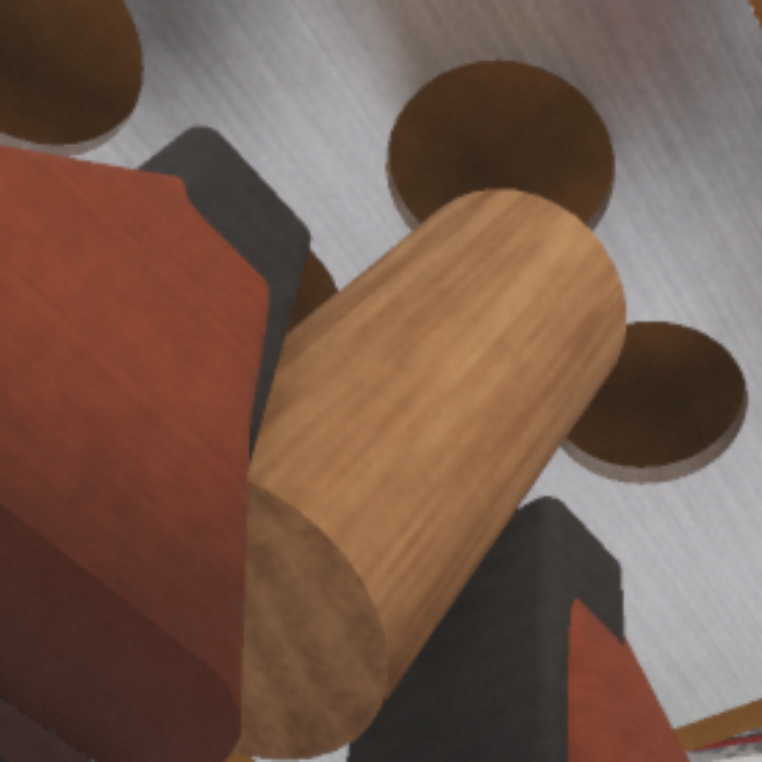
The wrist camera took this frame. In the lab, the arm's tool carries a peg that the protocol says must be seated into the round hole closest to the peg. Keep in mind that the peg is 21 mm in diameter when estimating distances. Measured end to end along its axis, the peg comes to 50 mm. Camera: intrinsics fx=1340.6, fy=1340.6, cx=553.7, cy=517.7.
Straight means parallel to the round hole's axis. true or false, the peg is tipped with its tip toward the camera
false
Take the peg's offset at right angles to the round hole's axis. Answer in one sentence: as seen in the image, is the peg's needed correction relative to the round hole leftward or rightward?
Its needed correction is leftward.
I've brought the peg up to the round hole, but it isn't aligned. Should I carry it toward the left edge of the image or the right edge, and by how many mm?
The left edge, 1.8 mm
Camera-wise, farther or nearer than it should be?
Farther
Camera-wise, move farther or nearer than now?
Nearer
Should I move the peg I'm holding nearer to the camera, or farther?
I should move it nearer.
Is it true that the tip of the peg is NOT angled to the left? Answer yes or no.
yes
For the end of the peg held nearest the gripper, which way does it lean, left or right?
left
